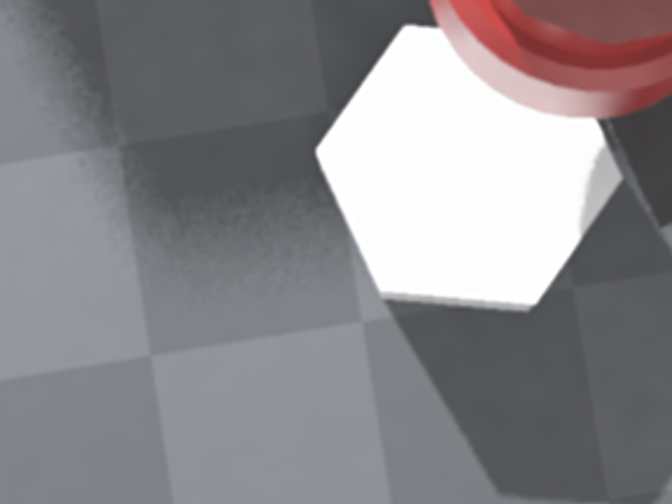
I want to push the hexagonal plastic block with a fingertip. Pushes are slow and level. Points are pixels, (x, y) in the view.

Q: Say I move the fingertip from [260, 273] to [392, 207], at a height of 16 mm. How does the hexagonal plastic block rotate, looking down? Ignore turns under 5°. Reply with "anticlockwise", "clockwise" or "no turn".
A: no turn
